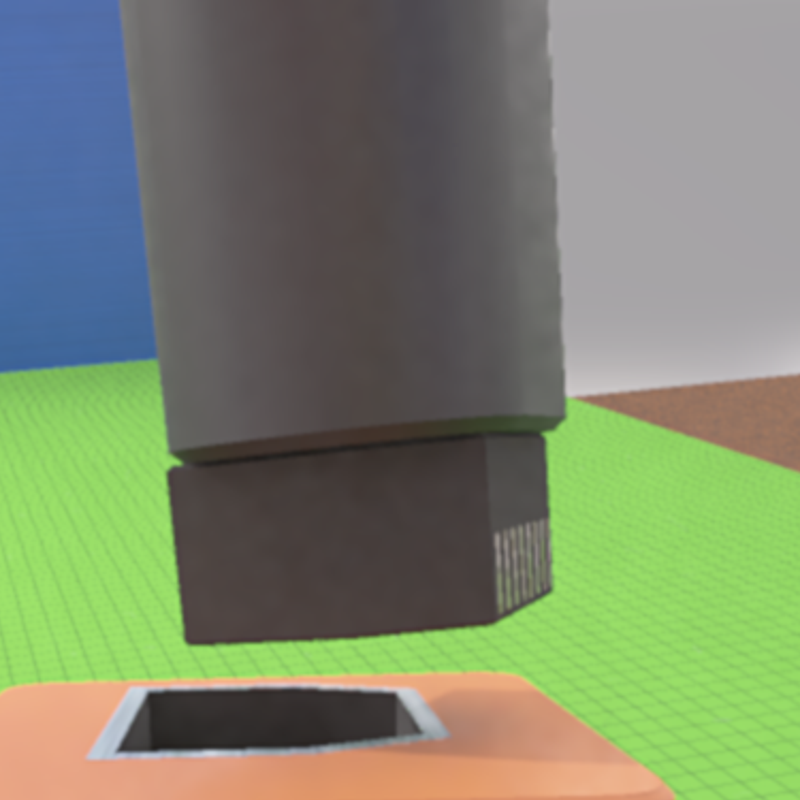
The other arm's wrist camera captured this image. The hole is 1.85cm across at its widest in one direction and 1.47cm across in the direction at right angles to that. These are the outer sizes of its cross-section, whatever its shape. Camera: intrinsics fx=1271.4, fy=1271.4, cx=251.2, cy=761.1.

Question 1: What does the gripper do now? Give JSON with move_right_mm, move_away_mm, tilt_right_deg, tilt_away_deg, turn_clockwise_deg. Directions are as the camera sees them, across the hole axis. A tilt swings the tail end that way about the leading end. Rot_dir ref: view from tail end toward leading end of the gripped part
{"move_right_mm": -6.1, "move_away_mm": 1.8, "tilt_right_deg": 4, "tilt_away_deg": 0, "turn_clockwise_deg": -24}
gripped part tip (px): [388, 616]
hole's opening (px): [271, 715]
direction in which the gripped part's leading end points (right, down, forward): [0.10, 0.97, 0.21]
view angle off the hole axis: 79.7°
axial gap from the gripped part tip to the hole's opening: 5 mm
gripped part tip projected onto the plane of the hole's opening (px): [389, 719]
